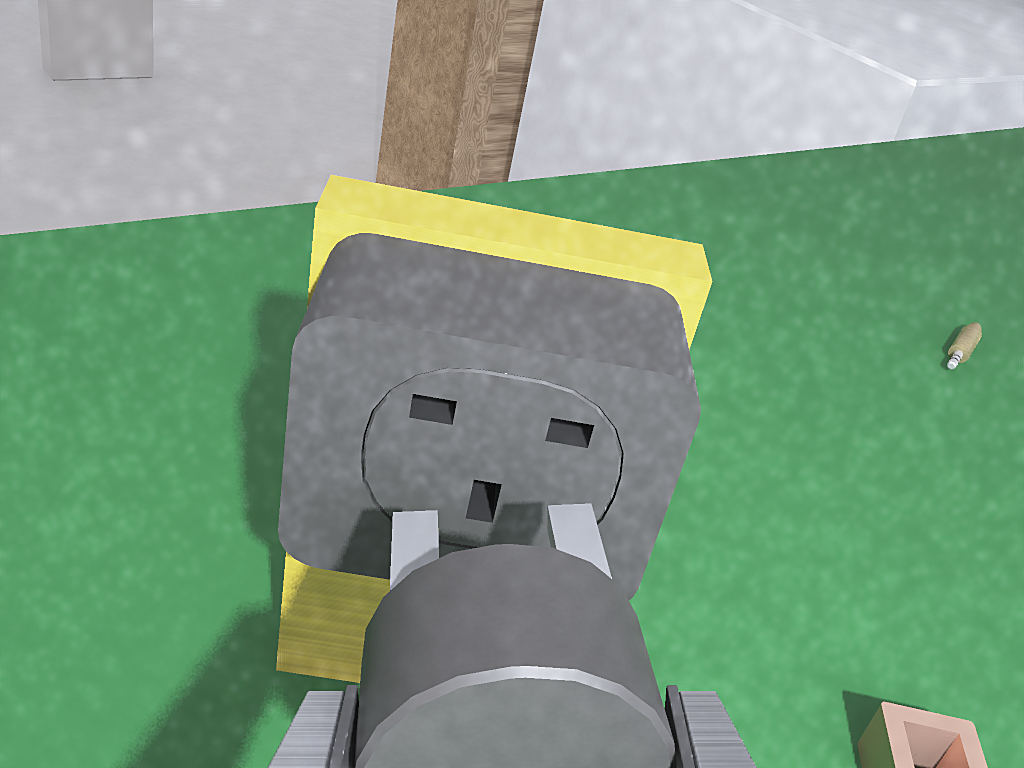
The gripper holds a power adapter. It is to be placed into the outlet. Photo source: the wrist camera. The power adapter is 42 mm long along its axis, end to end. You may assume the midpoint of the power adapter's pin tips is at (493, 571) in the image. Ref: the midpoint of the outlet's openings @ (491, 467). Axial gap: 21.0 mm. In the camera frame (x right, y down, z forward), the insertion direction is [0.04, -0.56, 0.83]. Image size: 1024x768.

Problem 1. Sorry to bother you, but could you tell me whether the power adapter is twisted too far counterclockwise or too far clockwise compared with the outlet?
Counterclockwise
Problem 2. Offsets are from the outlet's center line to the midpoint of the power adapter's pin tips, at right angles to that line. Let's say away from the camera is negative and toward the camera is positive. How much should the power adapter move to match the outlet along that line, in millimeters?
+2.6 mm
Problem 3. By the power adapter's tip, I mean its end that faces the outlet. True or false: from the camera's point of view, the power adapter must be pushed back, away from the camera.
False
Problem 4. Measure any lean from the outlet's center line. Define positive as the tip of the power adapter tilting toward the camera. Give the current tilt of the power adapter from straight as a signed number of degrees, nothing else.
-8
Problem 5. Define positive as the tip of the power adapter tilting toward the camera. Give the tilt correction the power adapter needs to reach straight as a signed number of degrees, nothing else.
8
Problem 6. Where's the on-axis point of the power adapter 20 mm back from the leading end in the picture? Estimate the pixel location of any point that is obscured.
(503, 664)
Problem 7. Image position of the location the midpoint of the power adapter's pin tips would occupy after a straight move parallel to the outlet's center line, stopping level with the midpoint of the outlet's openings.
(499, 480)
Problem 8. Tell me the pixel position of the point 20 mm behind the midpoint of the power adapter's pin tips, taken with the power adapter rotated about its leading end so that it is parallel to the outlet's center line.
(485, 679)
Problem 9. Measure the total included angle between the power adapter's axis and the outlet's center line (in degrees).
10
